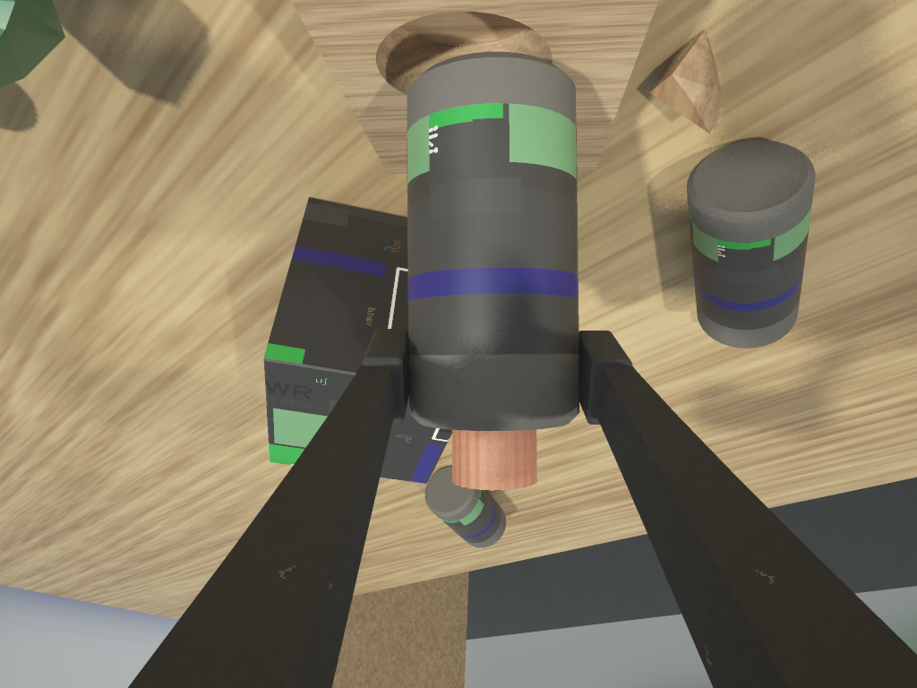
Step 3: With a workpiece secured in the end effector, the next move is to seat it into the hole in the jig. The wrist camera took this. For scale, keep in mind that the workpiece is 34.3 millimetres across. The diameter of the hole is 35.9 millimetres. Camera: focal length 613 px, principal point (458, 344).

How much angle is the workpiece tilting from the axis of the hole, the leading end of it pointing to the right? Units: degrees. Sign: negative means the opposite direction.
-1

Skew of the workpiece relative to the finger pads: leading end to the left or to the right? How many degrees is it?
1° left

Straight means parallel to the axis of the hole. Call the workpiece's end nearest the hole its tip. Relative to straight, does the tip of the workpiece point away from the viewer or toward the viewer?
toward

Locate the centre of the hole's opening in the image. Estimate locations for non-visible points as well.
(463, 65)

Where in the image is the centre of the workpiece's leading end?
(490, 87)

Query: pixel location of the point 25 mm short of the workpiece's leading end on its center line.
(491, 209)

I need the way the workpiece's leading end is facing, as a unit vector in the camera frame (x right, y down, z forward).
[-0.01, -1.00, 0.02]

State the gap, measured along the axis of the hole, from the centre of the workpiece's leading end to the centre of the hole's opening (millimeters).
4.6

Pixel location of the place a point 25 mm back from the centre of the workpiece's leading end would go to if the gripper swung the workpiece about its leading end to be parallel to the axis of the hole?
(490, 207)

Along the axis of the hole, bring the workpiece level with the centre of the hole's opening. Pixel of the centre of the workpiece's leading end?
(490, 66)
